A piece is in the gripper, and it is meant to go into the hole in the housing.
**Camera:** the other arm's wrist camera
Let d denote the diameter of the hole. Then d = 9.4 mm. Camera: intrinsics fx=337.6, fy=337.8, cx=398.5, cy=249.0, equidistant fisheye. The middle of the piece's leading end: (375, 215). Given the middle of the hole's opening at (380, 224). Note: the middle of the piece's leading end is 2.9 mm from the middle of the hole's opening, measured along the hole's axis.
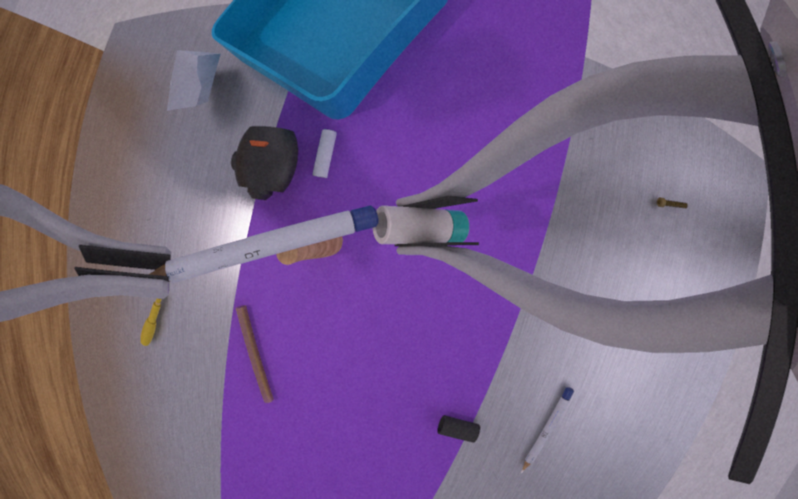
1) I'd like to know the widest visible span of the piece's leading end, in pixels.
17
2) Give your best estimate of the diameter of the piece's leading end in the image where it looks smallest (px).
4
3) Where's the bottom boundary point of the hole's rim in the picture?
(380, 238)
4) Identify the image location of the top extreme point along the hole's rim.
(381, 211)
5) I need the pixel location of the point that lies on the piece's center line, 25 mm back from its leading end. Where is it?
(305, 233)
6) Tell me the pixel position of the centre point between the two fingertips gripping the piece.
(169, 273)
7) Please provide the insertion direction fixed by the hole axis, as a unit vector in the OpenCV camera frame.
[0.86, -0.01, 0.51]
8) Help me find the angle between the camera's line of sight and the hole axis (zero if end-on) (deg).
62.5
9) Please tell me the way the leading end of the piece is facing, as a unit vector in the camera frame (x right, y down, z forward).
[0.93, -0.26, 0.27]
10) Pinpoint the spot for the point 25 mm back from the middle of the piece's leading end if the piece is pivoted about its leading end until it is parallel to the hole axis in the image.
(305, 213)
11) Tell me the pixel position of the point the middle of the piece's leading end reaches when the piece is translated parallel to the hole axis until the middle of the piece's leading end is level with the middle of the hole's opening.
(383, 215)
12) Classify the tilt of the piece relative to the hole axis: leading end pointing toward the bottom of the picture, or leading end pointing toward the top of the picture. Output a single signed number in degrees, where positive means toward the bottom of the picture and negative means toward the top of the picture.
-15.4
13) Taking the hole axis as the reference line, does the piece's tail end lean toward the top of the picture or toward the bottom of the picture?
Down
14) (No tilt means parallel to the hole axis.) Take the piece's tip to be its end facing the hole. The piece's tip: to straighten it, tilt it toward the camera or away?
Away, by 13.1°.
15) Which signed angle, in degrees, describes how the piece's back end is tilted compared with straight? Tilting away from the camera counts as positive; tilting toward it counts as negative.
+13.1°
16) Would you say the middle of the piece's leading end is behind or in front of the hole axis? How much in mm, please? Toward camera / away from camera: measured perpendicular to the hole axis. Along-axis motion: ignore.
1.7 mm in front
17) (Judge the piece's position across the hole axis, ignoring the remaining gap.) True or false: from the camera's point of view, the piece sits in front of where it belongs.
True
